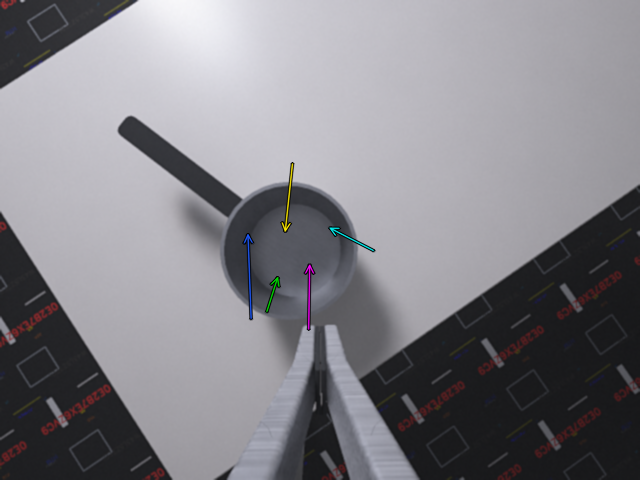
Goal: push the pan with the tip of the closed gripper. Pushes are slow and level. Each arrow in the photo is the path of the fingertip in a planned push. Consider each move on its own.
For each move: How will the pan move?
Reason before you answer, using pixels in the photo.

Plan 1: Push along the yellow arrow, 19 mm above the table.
Center of mass: [285, 244]
Path: [292, 163] to [285, 230]
Looking along the push, its line passes 2 mm right of the center of mass.
That leaves almost no lever to turn it.
Answer: It slides along with almost no turn.

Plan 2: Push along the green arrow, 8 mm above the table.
Center of mass: [285, 244]
Path: [266, 311] to [277, 277]
Looking along the push, its line passes 1 mm right of the center of mass.
That leaves almost no lever to turn it.
Answer: It slides along with almost no turn.
